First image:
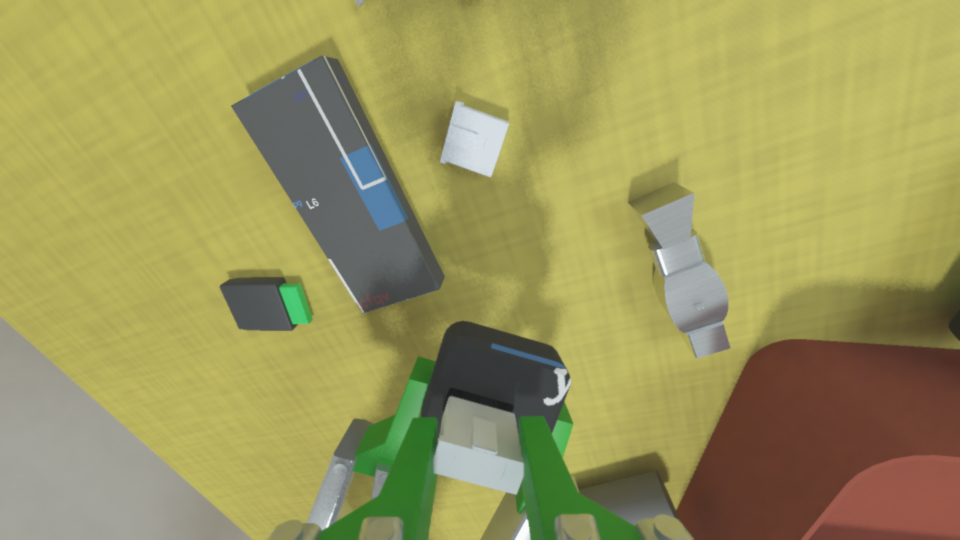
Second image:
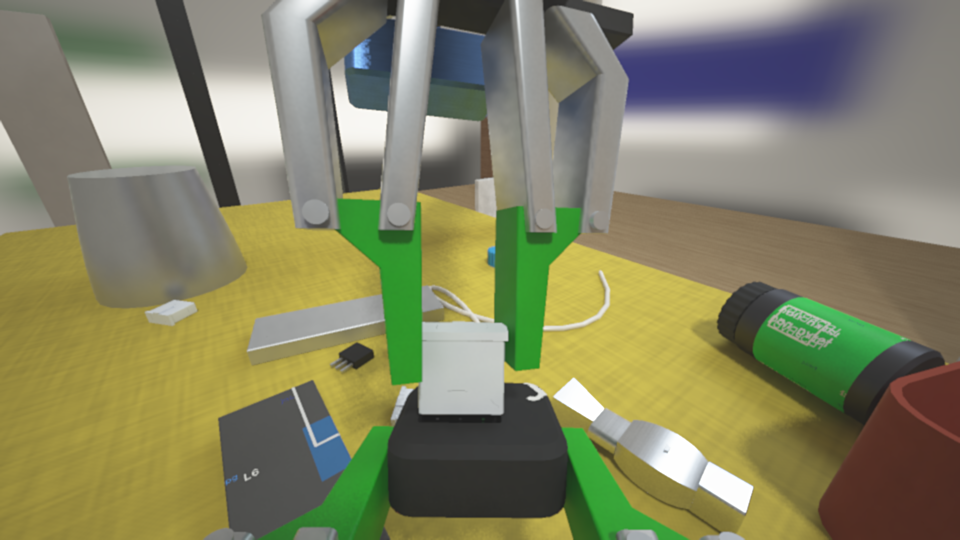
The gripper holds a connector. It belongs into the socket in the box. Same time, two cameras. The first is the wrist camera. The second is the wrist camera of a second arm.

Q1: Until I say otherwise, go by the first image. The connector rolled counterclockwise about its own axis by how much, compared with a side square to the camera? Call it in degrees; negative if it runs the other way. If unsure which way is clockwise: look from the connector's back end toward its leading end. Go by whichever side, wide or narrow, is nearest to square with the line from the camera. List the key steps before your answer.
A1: Across its leading end, its midline runs from (445, 407) to (511, 425)
Square to the camera, that would run from (444, 416) to (512, 416)
So it's rolled about 17° clockwise
=> -17
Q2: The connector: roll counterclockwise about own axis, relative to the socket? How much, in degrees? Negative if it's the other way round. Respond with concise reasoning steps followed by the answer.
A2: Across its leading end, its midline runs from (445, 407) to (511, 425)
Matched to the socket, that would run from (445, 407) to (511, 425)
So it's rolled about 0°
=> 0
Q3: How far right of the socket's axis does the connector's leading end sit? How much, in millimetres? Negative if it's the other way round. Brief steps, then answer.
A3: Leading end at (478, 416), socket at (478, 408)
Gap along the axis ≈ 2.6 mm
Pushed straight in, it lands at (478, 411)
Its miss has a component of 0.3 px right
Scale that way ≈ 3.2 px/mm
Offset = 0.3 / 3.2 = 0.1 mm
=> 0.1
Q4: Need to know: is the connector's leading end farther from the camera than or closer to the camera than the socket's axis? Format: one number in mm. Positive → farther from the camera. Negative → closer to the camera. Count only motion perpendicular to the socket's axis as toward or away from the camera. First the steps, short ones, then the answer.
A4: The first image: leading end at (478, 416), socket at (478, 408)
The second image: leading end at (461, 406), socket at (460, 413)
Let g be the gap along the axis, d the offset away from the first image's camera, and s the offset to the right in the first image
s ≈ 0.1 mm
In the first image it looks 2.4 mm out along the axis: 0.54 g + 0.84 d = 2.4
In the second image it looks 1.7 mm out along the axis: 0.87 g - 0.47 d + 0.12 s = 1.7
Solving: g = 2.6 mm, d = 1.2 mm
=> 1.2
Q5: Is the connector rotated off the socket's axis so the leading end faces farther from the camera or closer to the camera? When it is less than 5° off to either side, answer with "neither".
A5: neither
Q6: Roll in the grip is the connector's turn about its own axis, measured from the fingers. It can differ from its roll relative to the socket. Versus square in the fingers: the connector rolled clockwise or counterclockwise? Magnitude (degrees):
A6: 17° clockwise
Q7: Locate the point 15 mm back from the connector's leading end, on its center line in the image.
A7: (478, 450)
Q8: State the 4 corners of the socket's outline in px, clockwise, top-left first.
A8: (449, 386), (514, 404), (506, 429), (441, 411)
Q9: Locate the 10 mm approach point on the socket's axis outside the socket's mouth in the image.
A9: (478, 428)
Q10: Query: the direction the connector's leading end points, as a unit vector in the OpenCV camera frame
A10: [0.00, -0.18, 0.98]
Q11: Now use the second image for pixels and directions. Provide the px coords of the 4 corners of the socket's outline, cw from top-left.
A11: (422, 404), (499, 405), (501, 423), (416, 422)
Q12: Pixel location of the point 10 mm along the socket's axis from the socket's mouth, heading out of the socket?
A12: (460, 376)
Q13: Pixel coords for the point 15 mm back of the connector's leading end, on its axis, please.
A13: (461, 350)
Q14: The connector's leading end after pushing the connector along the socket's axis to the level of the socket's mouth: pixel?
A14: (461, 415)
